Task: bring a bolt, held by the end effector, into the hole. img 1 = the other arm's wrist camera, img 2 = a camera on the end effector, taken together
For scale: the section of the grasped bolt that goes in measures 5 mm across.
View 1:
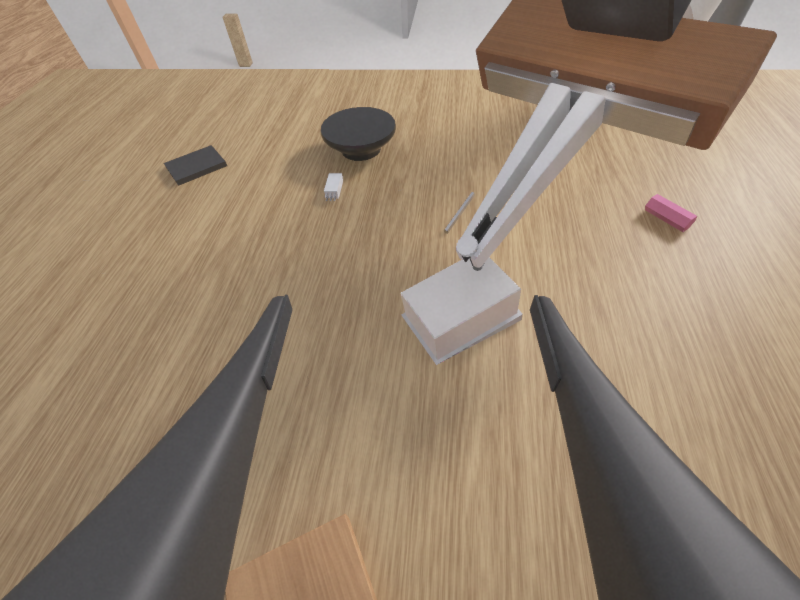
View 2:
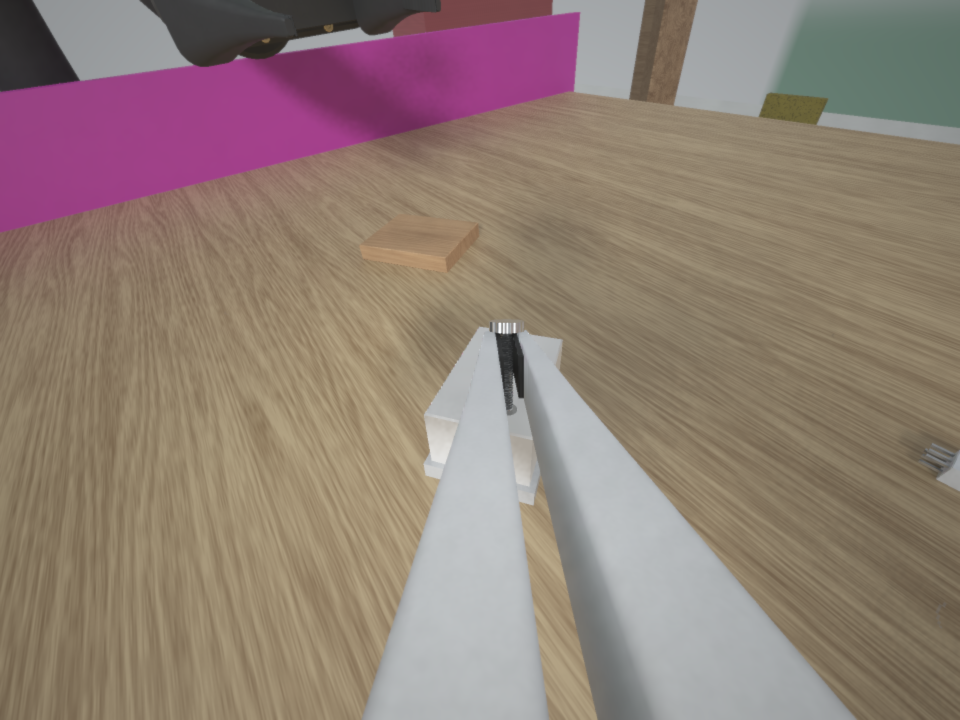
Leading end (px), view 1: [480, 263]
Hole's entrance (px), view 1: [477, 266]
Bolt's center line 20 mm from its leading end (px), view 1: [472, 251]
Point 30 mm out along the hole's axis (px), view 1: [478, 232]
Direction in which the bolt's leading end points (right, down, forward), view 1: [0.43, 0.23, 0.88]
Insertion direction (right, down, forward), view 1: [0.14, 0.55, 0.82]
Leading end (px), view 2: [506, 408]
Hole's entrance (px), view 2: [508, 409]
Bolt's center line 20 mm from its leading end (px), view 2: [506, 353]
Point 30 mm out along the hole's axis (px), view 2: [509, 340]
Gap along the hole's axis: 2.2 mm
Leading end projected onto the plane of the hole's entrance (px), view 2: [506, 413]
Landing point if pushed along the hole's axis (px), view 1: [480, 265]
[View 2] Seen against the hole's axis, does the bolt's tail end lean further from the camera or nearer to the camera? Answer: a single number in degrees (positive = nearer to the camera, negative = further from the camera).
-25.3
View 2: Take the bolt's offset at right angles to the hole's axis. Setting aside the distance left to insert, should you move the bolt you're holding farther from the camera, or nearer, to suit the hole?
Farther
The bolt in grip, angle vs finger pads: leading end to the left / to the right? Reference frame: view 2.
Left
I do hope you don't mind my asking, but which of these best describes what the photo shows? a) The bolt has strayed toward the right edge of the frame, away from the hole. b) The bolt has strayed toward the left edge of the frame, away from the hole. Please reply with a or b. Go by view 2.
b
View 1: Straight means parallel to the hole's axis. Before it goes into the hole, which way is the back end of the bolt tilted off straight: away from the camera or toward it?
The back end is tilted 20.4° toward the camera.
